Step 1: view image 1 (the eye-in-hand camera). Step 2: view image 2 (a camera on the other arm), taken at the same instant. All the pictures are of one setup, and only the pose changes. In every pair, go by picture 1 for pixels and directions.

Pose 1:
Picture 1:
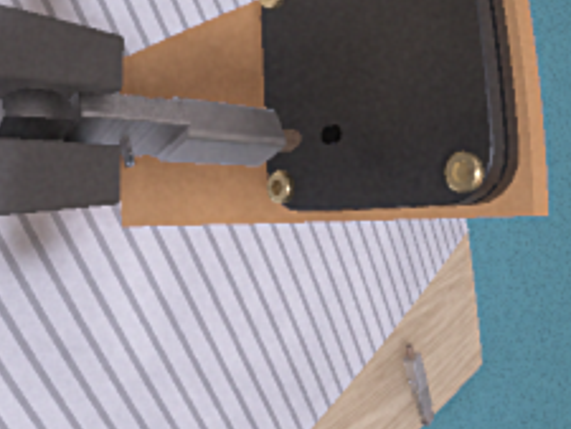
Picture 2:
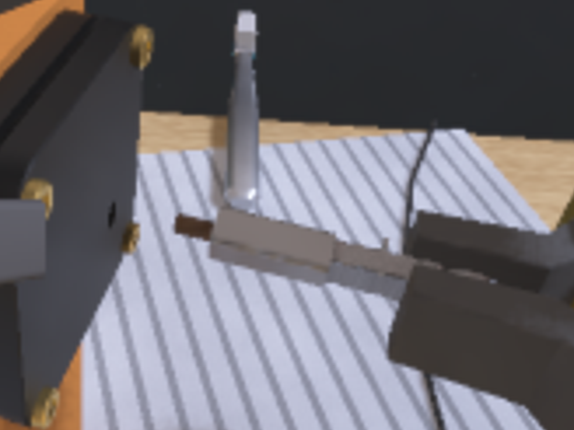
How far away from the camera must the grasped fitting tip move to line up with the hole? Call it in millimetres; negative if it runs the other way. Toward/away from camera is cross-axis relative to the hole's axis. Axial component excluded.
0.5
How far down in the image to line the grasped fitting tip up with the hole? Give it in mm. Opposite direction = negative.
-2.2
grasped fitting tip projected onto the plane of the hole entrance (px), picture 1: (331, 145)

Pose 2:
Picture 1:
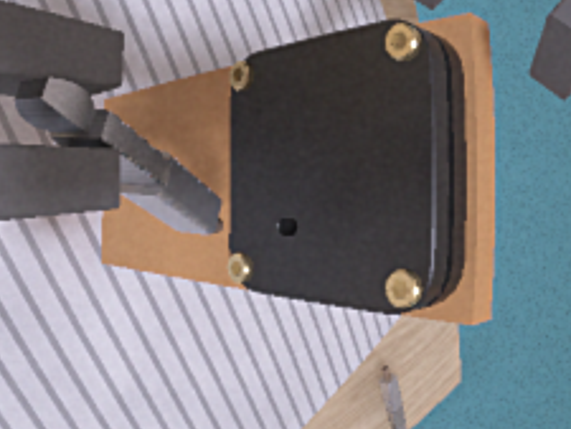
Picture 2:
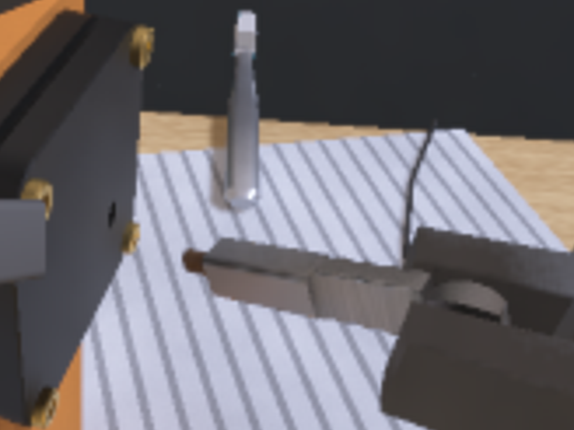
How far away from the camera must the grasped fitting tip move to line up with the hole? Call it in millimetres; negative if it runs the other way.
-6.1
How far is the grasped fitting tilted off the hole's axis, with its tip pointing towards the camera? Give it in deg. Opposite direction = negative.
-26
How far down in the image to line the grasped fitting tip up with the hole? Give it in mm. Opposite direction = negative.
0.6
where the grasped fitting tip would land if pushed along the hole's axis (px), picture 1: (267, 224)

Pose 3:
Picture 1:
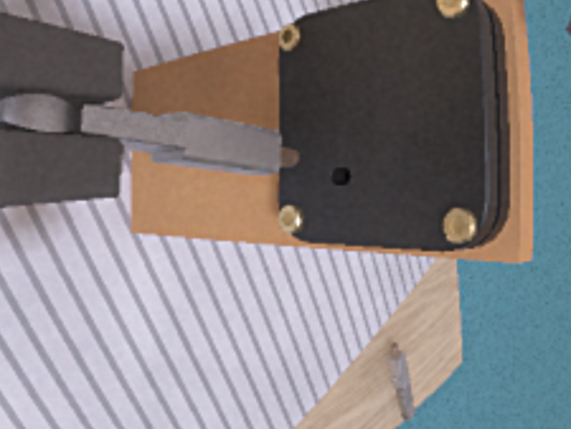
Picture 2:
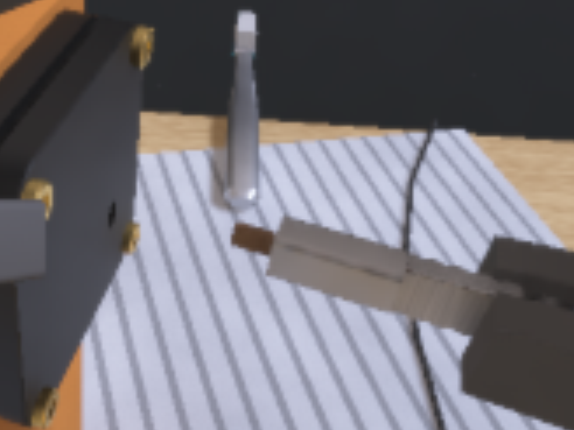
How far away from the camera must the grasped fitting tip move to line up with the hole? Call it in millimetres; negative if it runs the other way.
5.1
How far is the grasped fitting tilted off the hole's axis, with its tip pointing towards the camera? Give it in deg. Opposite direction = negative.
1
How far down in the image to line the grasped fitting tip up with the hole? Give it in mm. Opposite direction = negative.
3.0
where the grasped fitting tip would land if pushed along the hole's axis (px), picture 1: (359, 164)
